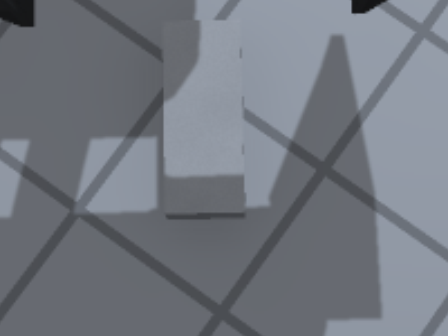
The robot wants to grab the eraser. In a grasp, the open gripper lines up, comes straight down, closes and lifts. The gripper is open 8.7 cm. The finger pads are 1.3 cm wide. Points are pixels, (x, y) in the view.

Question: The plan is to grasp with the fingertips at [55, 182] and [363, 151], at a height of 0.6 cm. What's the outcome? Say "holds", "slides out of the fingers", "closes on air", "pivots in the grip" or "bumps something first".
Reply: holds
